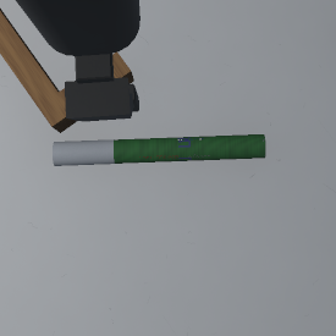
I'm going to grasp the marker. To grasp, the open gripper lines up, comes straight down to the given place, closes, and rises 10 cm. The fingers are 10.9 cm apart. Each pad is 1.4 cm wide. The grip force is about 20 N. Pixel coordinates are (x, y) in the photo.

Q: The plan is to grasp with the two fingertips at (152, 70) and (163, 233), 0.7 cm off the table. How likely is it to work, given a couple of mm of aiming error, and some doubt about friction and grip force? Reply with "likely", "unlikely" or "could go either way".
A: likely
